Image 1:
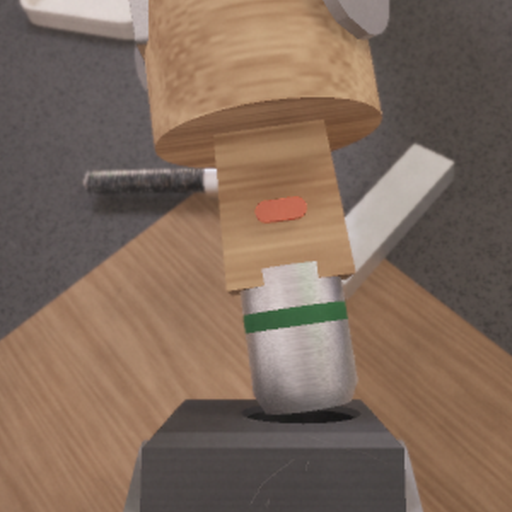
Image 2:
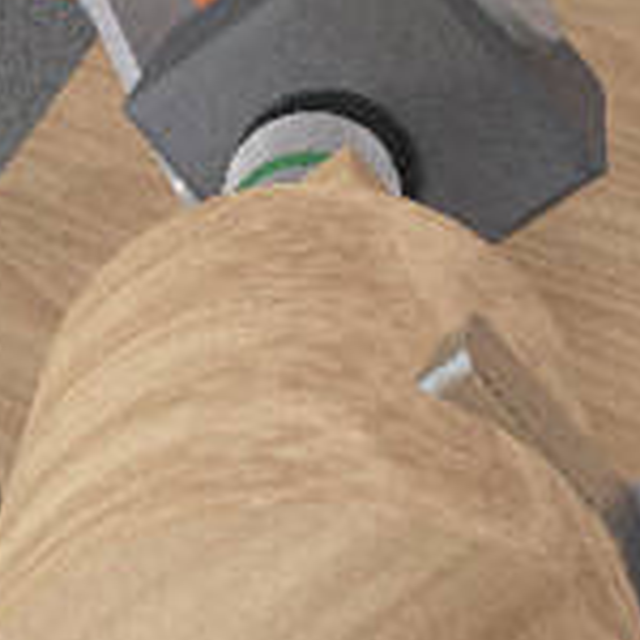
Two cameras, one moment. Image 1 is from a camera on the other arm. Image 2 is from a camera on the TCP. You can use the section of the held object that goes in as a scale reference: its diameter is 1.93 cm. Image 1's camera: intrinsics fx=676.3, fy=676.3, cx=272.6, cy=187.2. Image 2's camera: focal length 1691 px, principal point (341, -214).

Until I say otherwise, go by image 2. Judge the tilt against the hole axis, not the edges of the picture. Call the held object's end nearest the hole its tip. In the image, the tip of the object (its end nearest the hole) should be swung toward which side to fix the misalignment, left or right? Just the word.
right
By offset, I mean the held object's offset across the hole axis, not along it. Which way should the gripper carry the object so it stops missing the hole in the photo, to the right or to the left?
It should carry it to the right.
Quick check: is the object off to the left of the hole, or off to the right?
It's off to the left.
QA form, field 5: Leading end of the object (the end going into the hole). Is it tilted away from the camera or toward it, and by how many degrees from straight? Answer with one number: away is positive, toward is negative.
5°
